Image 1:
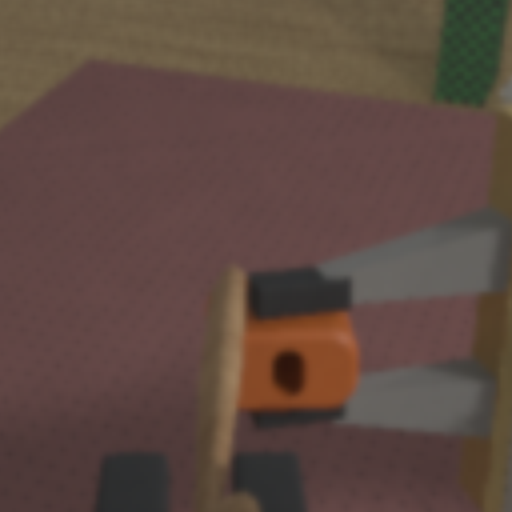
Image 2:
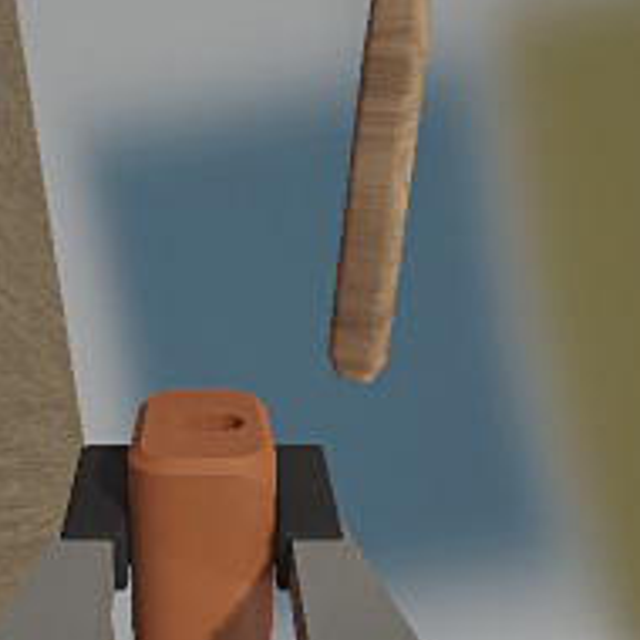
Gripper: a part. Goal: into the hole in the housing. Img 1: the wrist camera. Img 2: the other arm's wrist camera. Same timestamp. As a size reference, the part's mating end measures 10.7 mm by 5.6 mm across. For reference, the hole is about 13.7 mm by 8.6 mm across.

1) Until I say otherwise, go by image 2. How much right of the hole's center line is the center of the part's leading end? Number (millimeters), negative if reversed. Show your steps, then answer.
Leading end at (353,378), hole at (202,422)
Gap along the axis ≈ 3.0 mm
Pushed straight in, it lands at (352,394)
Its miss has a component of 149.3 px right
Scale that way ≈ 5.88 px/mm
Offset = 149.3 / 5.88 = 25.4 mm
So: +25.4

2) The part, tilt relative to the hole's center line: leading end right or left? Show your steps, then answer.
Leading end at (353,378)
50 mm back along its center line: (390,85)
If it were straight, that would be at (368,83)
The difference has a component of 24.2 px right
At about 6.18 px/mm, that's 24.2 / 6.18 = 3.9 mm
Its rear end leans asin(3.9 / 50) = 4° that way, so its leading end points left
So: Left

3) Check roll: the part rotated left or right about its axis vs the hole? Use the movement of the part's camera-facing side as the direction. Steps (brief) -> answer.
Across its leading end, its midline runs from (337,375) to (370,381)
Matched to the hole, that would run from (335,377) to (371,379)
So it's rolled about 32° left
So: Left

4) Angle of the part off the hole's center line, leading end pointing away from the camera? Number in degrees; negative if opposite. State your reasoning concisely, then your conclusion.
If it were straight, the part would be seen about 74° from end-on
It's seen about 78° from end-on
Its rear end leans 78 - 74 = 4° away from the camera, so its leading end points towards the camera
So: -4

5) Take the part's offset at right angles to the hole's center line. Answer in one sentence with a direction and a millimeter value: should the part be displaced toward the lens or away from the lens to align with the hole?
It should be displaced 17.7 mm toward the lens.

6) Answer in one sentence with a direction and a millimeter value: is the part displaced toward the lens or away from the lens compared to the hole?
It is displaced 17.7 mm away from the lens.
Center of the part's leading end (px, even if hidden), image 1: (227,281)
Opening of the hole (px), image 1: (288,373)
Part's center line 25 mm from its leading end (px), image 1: (224,317)
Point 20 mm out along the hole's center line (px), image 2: (202,300)
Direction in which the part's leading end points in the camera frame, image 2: [-0.08, 0.97, 0.22]
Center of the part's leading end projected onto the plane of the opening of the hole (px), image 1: (227,276)

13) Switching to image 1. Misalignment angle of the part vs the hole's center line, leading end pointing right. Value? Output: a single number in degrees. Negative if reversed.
+3
